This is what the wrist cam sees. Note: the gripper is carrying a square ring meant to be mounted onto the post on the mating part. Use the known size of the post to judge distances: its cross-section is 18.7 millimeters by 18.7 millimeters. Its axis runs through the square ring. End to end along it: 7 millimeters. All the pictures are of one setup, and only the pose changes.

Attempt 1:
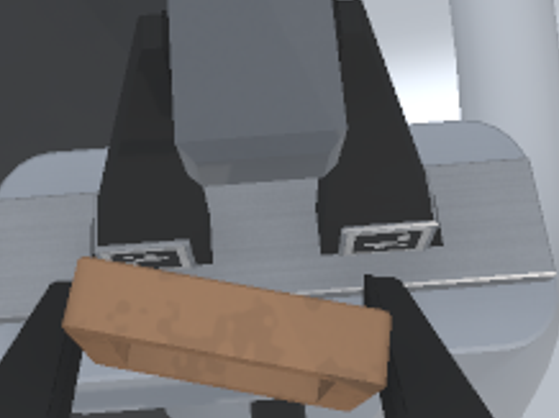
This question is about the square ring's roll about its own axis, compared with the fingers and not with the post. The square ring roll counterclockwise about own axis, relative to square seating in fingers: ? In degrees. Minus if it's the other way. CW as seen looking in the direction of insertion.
0
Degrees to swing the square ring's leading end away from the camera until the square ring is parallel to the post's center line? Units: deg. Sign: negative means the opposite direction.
-6
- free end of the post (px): (263, 170)

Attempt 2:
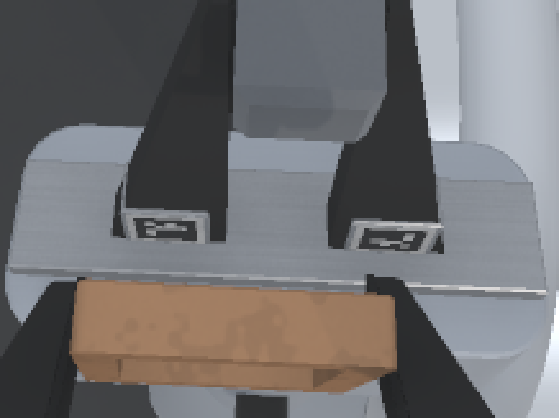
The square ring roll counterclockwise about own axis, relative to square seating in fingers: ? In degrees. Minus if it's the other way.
-4
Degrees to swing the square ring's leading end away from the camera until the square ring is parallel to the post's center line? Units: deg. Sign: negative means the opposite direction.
-2
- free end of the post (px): (304, 124)

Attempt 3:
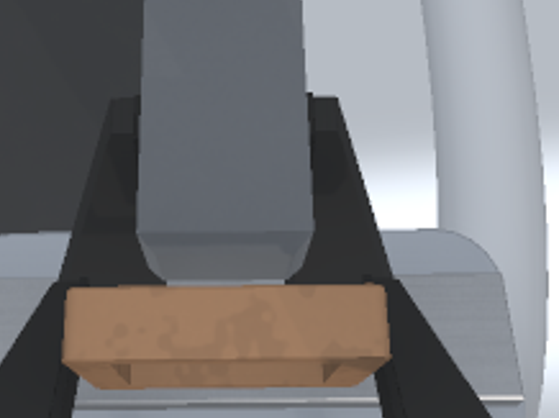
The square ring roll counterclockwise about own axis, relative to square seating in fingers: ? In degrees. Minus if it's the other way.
0
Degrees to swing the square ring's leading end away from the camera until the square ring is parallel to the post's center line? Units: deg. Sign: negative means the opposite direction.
0
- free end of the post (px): (225, 268)

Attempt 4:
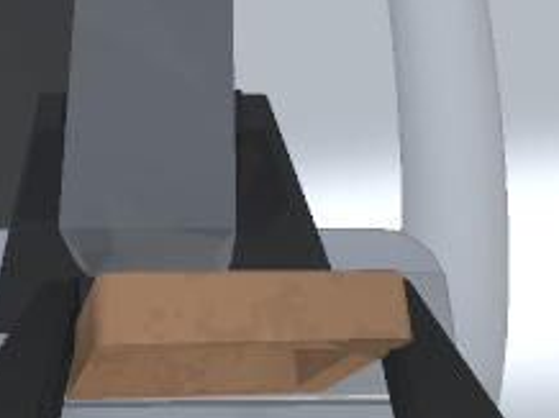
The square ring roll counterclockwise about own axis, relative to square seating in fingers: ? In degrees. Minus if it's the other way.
-13
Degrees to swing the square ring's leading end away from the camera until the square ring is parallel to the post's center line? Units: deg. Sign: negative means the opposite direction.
-4
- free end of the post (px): (150, 264)

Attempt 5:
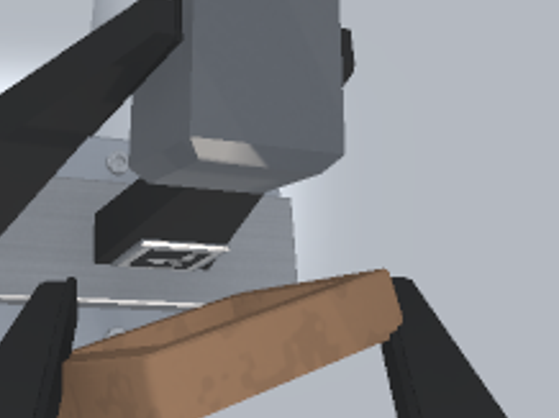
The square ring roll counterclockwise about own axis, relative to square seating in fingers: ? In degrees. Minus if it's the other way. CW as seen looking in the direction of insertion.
-33
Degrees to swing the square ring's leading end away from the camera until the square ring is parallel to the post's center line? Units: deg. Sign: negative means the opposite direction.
8
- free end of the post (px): (232, 178)

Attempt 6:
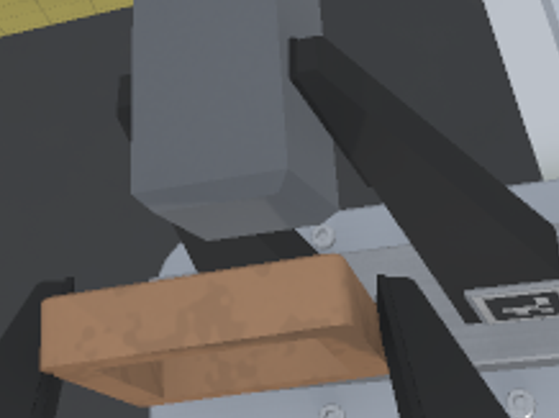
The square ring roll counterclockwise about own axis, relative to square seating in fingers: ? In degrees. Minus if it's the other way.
15
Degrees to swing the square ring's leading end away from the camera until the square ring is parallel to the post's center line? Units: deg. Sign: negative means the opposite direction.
-2
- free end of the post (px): (240, 219)

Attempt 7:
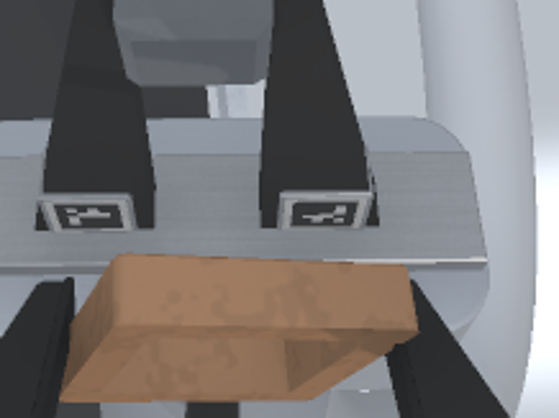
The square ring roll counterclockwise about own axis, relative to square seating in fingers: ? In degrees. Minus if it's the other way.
-18
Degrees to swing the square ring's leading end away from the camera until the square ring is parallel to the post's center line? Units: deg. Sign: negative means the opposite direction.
-7
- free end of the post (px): (195, 63)

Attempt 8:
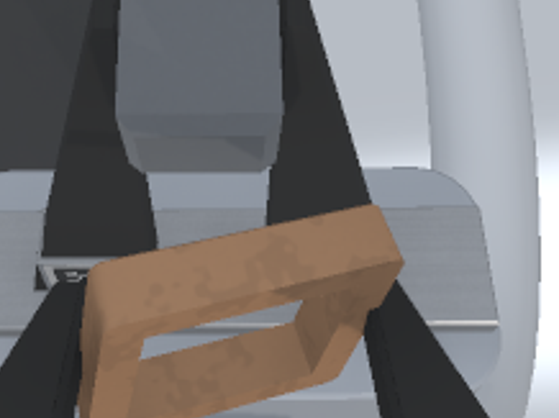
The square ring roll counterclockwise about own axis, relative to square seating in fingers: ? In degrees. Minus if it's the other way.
-10
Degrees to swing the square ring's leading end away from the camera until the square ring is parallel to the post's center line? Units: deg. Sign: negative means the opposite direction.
-14
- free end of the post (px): (201, 155)
